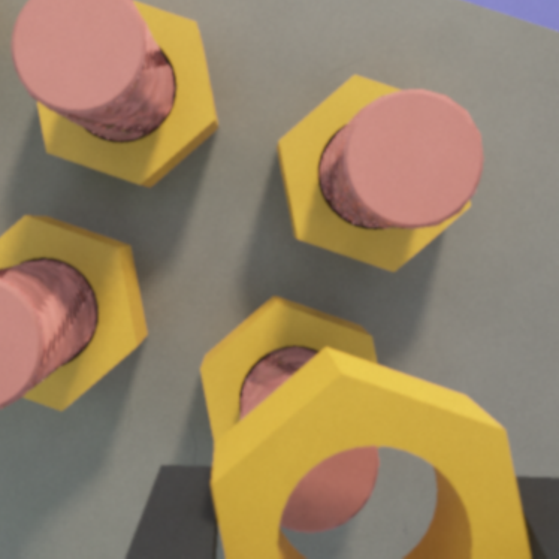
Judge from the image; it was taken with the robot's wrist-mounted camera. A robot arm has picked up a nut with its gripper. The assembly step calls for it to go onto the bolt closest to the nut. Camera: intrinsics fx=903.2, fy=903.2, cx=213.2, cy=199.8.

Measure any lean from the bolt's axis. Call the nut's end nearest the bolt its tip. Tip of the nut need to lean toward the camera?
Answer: No
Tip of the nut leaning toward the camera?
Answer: Yes
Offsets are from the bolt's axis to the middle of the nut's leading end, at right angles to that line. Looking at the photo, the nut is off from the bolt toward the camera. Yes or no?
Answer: No
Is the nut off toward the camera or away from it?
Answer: away
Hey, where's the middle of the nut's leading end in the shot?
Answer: (353, 490)
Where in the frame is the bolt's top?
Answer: (308, 464)
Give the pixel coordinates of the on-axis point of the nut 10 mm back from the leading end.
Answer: (365, 519)
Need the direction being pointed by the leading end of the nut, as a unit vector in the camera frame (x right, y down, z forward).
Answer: [0.02, -0.01, 1.00]
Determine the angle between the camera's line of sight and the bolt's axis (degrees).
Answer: 15
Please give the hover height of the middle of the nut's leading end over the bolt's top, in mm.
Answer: 10
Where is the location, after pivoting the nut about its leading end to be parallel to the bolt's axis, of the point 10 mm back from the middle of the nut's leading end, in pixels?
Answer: (363, 517)
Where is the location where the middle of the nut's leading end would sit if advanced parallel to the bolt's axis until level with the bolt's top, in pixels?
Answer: (345, 468)
